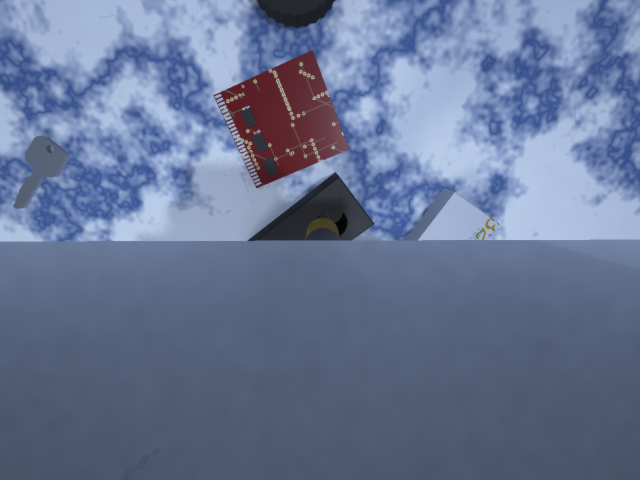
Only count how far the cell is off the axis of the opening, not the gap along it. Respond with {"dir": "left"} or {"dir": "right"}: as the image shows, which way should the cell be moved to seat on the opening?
{"dir": "right"}
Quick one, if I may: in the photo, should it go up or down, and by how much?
Up, 3 mm
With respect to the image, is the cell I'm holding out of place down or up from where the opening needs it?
down
